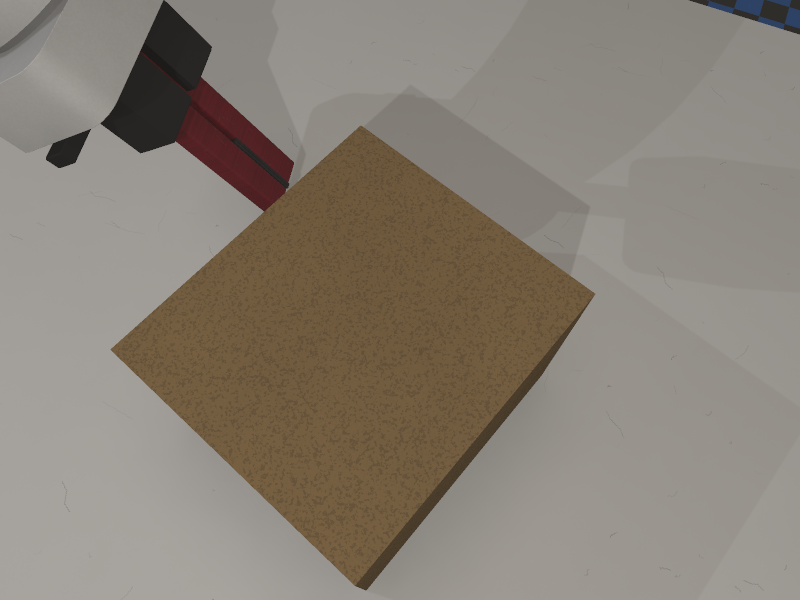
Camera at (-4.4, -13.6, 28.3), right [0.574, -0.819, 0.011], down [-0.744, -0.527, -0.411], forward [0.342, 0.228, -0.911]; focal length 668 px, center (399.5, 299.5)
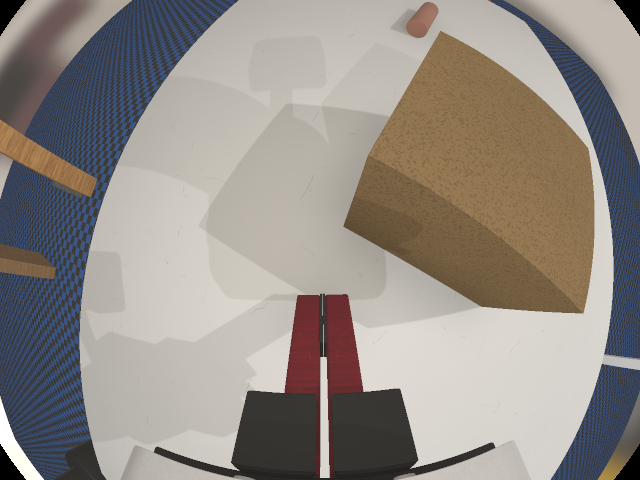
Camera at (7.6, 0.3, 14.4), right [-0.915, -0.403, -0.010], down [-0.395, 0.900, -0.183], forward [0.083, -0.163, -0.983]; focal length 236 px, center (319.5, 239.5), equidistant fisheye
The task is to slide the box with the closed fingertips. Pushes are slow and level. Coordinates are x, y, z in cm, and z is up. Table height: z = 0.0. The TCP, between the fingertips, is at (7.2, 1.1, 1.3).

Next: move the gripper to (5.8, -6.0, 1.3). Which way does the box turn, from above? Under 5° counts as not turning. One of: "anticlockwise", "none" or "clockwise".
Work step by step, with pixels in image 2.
The push goes from (322, 301) to (390, 199).
In image 2, it goes mostly up.
The center of mass is at (480, 182). Projected to the push's height, it's at (455, 199).
The push's line passes left of the center of mass.
Pushing up, left of the center of mass, turns it clockwise.
Answer: clockwise
